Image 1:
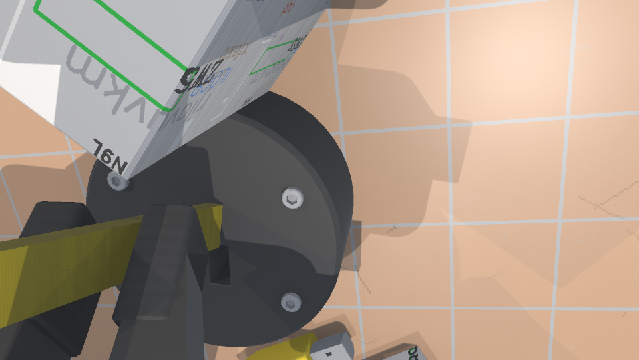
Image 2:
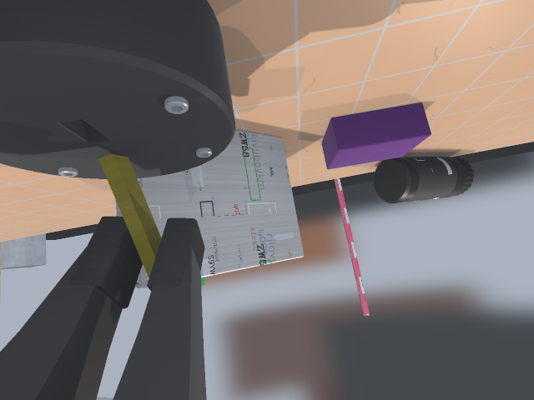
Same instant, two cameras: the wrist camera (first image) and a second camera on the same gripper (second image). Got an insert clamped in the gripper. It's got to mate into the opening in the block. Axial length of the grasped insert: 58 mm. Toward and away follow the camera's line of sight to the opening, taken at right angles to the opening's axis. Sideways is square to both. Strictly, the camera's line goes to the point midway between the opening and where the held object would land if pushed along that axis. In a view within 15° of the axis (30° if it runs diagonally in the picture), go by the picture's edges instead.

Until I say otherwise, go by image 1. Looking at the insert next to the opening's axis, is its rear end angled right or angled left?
left

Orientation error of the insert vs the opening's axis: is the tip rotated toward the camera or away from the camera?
away

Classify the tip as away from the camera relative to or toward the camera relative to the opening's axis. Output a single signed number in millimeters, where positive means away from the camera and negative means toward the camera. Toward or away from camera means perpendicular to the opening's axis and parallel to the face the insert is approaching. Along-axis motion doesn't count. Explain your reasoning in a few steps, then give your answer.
Image 1: tip at [213, 224], opening at [219, 265]
Image 2: tip at [114, 157], opening at [86, 133]
Let g be the gap along the axis, d the offset away from image 1's camera, and s the offset to the right in image 1
s ≈ -7.0 mm
In image 1 it looks -7.0 mm out along the axis: 0.62 g + 0.78 d + 0.04 s = -7.0
In image 2 it looks 6.4 mm out along the axis: 0.9 g - 0.44 d - 0.03 s = 6.4
Solving: g = 1.9 mm, d = -10.1 mm
Final answer: -10.1

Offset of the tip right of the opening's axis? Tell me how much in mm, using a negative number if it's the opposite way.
-7.0
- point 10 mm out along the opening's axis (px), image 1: [202, 288]
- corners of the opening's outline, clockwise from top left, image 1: [207, 243], [228, 246], [229, 286], [210, 283]
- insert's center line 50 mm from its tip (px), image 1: [4, 283]
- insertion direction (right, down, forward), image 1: [0.17, -0.35, 0.92]
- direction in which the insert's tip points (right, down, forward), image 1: [0.33, -0.06, 0.94]
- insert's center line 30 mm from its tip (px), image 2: [153, 252]
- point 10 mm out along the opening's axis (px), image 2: [88, 171]
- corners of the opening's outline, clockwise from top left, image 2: [58, 123], [82, 120], [110, 141], [90, 144]
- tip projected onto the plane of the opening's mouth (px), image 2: [114, 151]
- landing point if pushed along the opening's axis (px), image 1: [216, 221]

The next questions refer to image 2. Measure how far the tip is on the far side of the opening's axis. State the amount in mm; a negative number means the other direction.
10.8

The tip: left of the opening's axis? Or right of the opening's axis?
right

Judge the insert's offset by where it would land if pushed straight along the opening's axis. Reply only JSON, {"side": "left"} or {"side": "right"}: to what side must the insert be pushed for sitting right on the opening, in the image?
{"side": "left"}
